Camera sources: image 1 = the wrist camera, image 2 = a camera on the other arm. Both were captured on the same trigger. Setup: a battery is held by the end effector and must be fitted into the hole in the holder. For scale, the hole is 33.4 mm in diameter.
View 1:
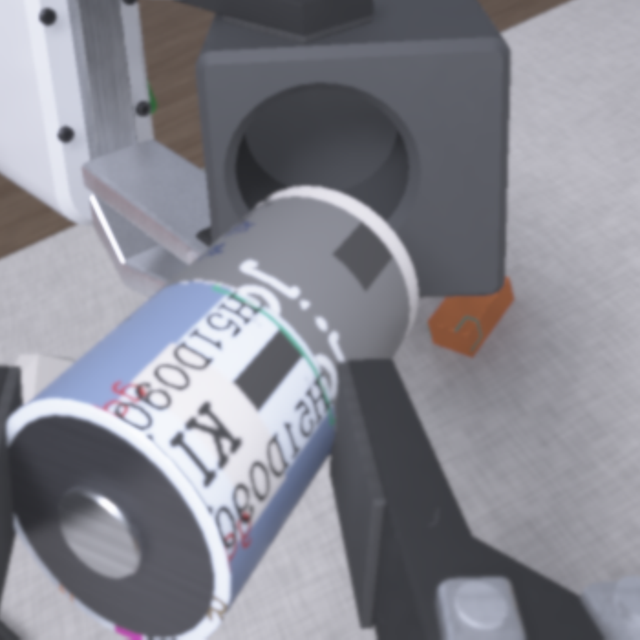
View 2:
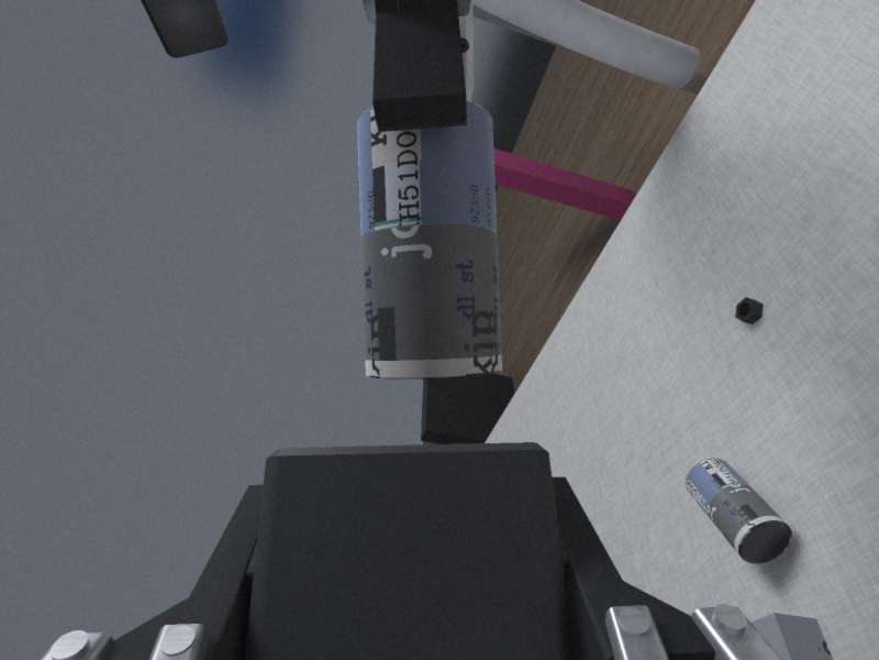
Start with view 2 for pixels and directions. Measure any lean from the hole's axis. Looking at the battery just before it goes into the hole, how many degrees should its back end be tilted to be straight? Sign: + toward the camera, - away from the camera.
-25°
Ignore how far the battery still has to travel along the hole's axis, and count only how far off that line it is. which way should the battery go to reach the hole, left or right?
left
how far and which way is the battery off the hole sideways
8 mm right
